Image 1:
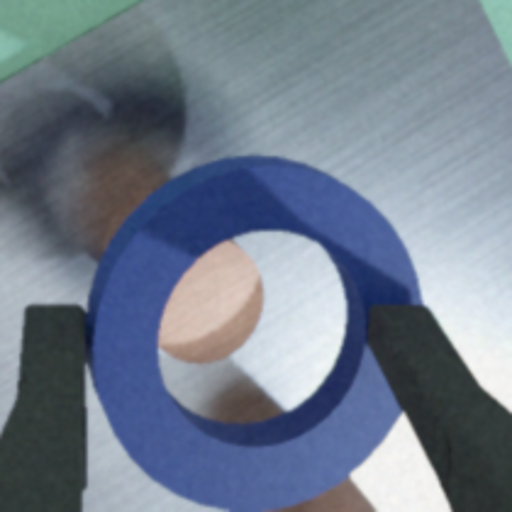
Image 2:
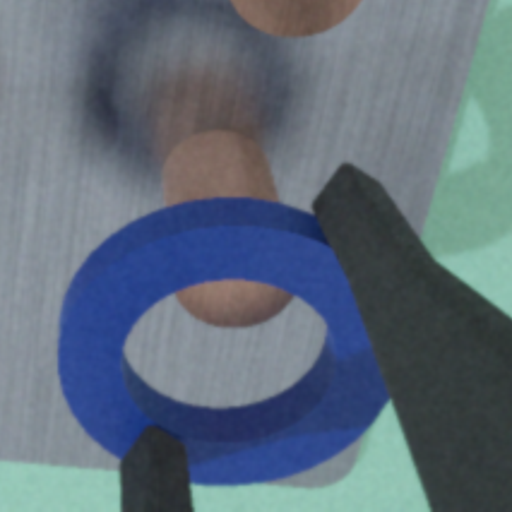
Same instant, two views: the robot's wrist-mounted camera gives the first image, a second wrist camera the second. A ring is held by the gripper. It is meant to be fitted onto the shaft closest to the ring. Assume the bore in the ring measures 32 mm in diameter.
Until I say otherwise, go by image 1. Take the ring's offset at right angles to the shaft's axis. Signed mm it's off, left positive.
-4.4 mm

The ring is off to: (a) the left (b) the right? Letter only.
b
